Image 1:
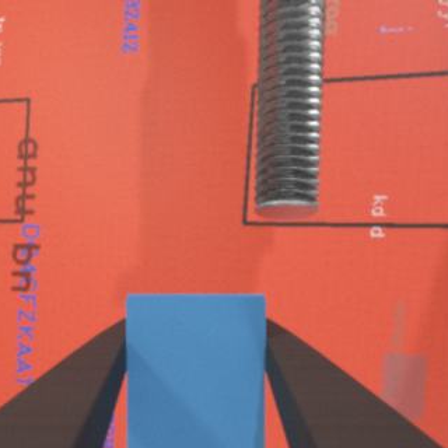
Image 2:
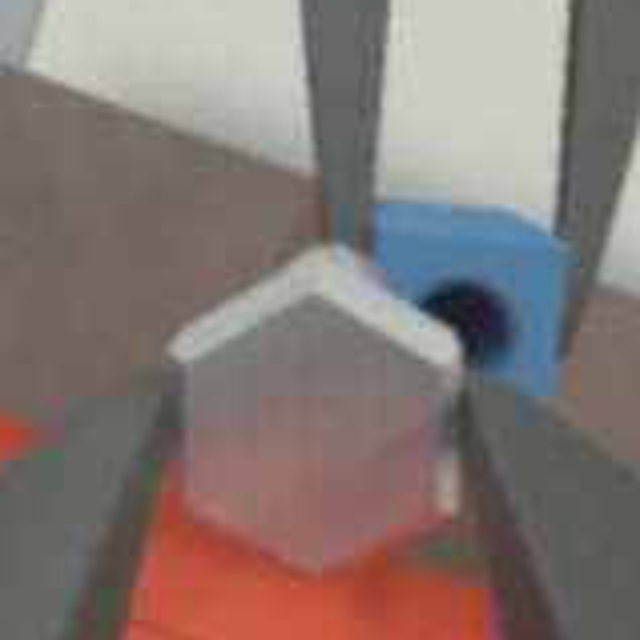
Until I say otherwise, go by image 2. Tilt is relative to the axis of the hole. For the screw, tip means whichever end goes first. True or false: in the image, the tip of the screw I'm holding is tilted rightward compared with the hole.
True

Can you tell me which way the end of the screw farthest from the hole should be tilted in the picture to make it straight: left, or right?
Right

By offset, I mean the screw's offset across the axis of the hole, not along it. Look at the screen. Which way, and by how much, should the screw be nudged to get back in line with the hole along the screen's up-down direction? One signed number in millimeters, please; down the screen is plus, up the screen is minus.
+11.7 mm

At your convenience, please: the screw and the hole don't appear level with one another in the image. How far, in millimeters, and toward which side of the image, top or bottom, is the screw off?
Toward the top, 11.7 mm

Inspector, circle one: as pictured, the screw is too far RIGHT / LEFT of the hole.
Left

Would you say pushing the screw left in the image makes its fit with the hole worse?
Yes

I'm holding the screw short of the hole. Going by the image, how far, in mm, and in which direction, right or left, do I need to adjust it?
25.6 mm, right
